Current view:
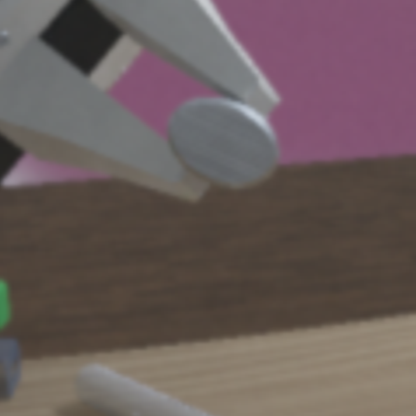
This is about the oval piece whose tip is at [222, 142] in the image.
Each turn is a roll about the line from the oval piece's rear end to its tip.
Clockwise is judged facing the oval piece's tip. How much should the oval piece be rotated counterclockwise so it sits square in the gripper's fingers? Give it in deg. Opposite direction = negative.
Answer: -15
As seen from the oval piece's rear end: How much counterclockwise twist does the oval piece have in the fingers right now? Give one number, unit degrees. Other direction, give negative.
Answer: -15
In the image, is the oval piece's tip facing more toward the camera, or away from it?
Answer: toward
